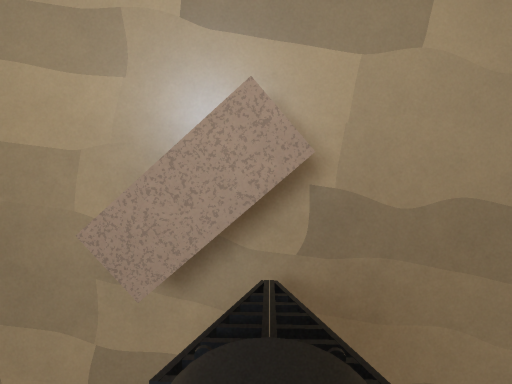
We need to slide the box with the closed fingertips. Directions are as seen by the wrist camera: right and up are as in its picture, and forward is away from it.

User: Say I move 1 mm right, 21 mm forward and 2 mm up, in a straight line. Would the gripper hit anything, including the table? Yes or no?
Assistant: No
